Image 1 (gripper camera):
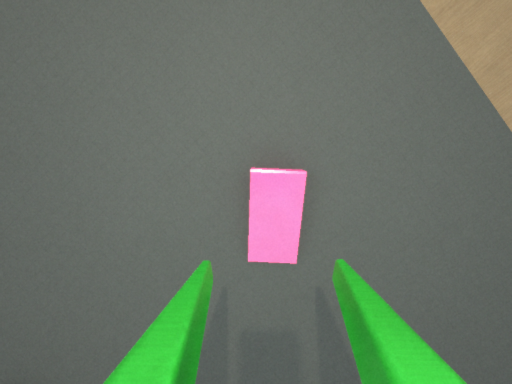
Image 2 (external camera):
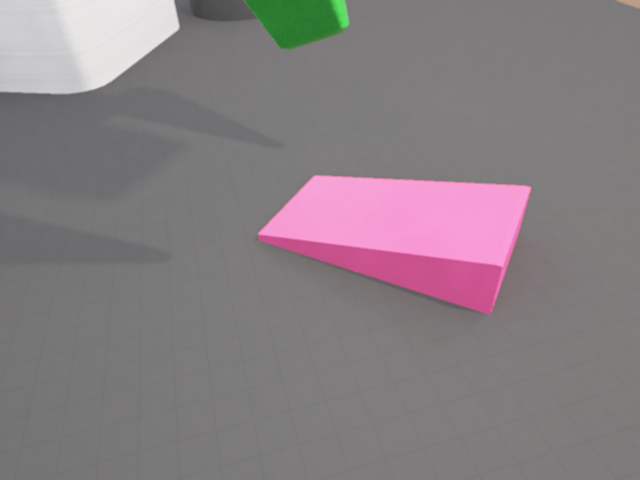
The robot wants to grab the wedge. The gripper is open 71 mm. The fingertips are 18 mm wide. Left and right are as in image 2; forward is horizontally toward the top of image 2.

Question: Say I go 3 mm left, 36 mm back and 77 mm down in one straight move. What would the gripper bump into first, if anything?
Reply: The wedge
